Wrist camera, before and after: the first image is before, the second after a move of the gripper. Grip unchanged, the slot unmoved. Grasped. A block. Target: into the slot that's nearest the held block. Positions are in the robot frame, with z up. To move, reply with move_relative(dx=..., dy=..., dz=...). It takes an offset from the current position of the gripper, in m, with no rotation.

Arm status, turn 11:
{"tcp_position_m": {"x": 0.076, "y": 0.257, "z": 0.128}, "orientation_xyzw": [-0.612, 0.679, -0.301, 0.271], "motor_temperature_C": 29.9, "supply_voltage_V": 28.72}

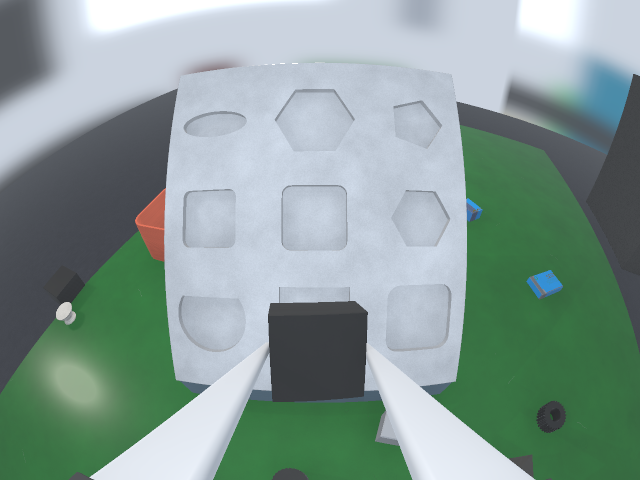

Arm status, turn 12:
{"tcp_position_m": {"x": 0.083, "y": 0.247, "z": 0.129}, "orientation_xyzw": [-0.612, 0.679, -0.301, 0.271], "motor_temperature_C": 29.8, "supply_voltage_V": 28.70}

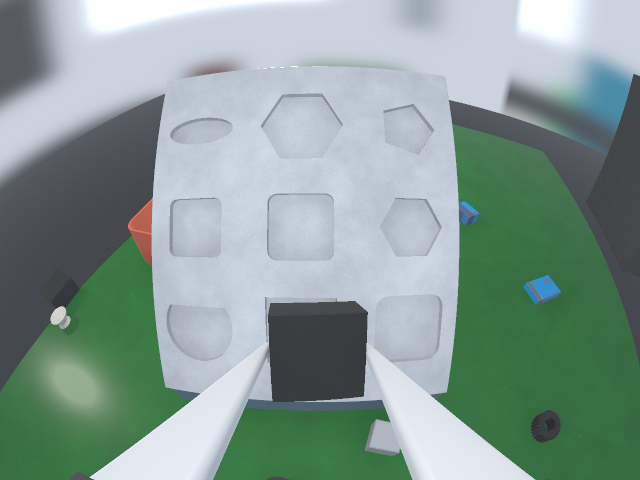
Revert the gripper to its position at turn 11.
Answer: move_relative(dx=-0.007, dy=0.010, dz=-0.001)
